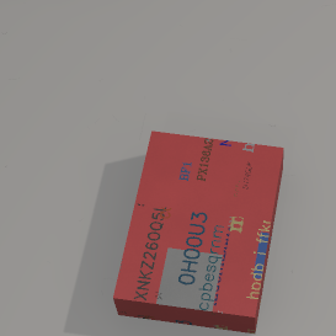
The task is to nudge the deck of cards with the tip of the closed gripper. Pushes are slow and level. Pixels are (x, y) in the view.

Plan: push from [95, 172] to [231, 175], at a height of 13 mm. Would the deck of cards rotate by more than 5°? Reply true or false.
true
